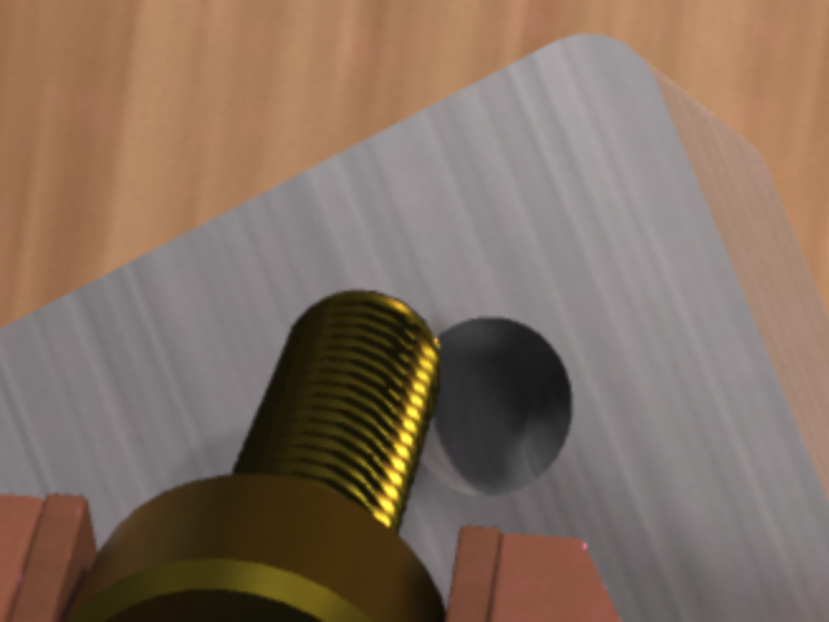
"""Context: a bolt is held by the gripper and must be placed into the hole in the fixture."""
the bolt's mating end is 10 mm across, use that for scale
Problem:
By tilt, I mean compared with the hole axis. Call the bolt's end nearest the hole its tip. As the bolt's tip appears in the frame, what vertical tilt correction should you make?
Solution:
Tip tilted down

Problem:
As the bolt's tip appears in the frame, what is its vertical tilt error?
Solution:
Tip tilted up

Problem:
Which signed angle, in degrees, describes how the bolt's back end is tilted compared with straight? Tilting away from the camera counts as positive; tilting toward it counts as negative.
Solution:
-21°

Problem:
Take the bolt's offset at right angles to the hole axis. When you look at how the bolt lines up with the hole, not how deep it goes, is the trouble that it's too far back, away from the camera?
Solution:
Yes

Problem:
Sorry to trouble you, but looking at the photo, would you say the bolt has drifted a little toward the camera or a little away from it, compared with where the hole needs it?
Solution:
away

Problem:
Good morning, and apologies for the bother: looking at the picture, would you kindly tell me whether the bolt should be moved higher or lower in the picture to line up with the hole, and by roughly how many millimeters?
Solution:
Lower, by 0.8 mm

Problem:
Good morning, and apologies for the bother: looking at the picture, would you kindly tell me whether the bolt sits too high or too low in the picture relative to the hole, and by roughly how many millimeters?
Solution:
Too high, by 0.8 mm

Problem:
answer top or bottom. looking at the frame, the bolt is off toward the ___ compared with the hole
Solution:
top
